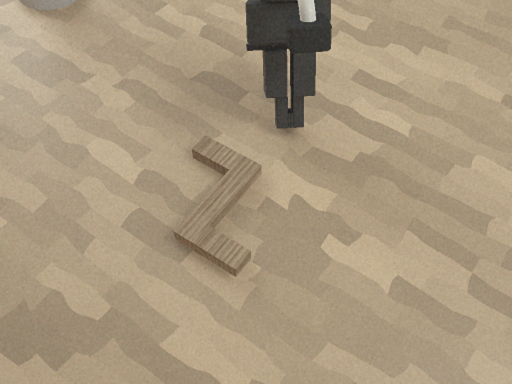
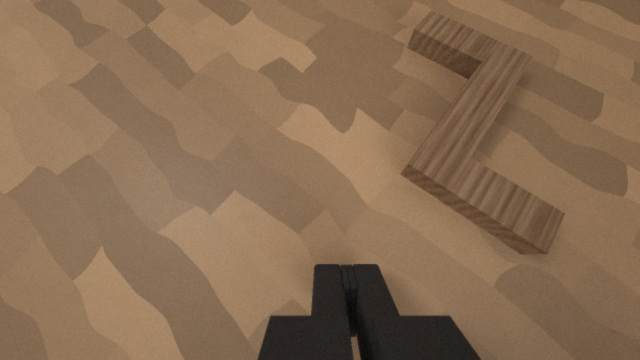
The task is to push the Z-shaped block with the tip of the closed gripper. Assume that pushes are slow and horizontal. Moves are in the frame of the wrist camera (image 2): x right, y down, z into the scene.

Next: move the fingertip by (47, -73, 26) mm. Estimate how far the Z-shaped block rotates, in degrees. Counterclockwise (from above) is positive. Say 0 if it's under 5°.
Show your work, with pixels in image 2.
The push goes from (346, 286) to (423, 136).
In image 2, it goes mostly up.
The center of mass is at (469, 113).
The push's line passes left of the center of mass.
Pushing up, left of the center of mass, turns it clockwise.
Answer: -6

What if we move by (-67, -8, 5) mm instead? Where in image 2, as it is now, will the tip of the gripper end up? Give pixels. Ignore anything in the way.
(203, 265)

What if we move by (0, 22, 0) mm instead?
(346, 334)

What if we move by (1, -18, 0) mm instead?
(348, 245)
